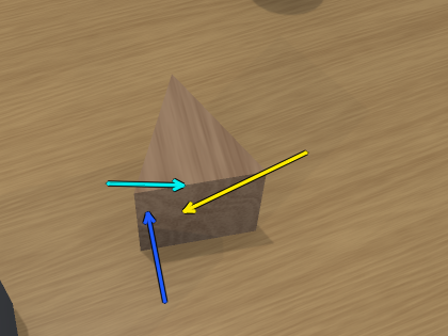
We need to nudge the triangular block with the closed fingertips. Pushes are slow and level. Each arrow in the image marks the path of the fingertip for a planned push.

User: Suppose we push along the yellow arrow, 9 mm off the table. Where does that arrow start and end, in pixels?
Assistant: From (306, 152) to (184, 211)

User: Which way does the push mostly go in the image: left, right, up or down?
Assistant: left

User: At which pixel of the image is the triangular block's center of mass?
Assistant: (189, 175)

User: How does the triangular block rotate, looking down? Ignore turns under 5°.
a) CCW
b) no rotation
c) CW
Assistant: c
